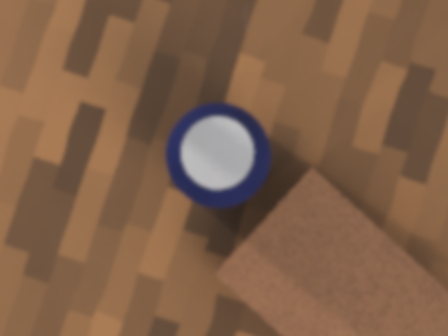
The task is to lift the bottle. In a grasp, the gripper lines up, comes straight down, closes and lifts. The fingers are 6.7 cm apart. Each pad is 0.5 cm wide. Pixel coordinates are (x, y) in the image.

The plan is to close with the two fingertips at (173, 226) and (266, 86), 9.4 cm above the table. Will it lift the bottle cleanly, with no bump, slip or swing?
Yes
